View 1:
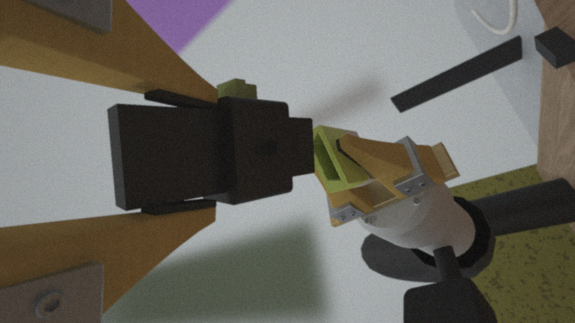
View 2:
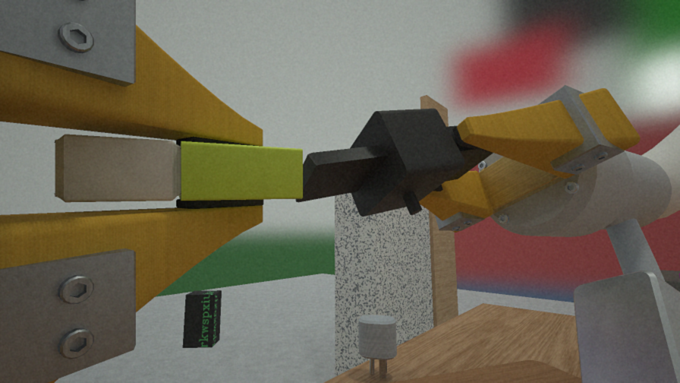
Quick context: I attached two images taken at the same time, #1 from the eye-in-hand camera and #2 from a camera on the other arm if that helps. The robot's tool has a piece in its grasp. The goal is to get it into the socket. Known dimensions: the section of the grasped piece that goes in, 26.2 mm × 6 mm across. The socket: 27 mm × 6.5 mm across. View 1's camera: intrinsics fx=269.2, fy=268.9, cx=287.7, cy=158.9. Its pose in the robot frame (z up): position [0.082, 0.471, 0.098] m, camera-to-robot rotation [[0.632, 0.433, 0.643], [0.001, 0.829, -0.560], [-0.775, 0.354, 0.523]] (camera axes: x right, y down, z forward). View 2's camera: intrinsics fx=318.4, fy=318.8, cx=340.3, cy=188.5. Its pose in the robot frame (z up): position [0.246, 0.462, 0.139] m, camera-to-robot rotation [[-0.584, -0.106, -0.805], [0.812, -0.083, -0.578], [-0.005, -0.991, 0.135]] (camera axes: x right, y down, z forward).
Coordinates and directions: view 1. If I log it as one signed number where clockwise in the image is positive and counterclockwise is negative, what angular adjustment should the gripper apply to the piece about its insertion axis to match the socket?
-27°
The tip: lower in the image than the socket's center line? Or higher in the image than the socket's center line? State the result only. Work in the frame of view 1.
Higher
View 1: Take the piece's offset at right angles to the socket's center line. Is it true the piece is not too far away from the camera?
No
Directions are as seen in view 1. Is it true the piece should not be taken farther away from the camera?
Yes
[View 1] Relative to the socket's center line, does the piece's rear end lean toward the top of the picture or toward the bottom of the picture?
Down
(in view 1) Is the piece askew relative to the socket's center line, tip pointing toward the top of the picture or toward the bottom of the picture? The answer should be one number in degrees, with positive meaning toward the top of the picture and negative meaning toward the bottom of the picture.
+4
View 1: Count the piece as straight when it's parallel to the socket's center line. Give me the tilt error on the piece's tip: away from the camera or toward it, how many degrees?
Toward the camera, 8°
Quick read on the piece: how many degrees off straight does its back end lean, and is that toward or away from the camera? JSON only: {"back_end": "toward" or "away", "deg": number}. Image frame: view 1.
{"back_end": "away", "deg": 8}
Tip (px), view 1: (309, 145)
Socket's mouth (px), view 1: (324, 158)
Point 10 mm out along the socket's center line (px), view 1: (313, 158)
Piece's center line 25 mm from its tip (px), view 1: (270, 148)
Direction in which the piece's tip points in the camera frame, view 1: [0.71, -0.08, 0.70]
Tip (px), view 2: (302, 177)
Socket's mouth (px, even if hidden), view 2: (282, 176)
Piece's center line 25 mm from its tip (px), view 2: (366, 168)
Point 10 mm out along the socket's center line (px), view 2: (314, 176)
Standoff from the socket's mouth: 9 mm
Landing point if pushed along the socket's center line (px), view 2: (275, 177)
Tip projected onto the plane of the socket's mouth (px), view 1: (318, 146)
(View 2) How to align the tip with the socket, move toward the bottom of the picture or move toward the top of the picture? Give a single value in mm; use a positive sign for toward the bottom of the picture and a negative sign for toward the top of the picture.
0
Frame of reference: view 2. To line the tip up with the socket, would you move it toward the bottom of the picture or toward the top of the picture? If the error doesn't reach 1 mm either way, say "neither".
neither
